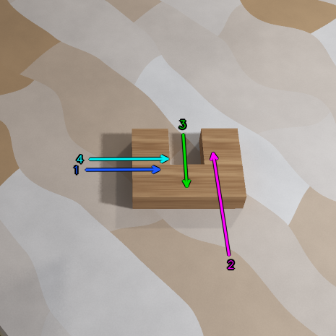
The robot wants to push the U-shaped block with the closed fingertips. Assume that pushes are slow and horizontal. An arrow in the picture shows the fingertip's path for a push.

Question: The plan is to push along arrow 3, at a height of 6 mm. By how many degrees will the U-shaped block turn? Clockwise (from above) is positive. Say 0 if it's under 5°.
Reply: 0
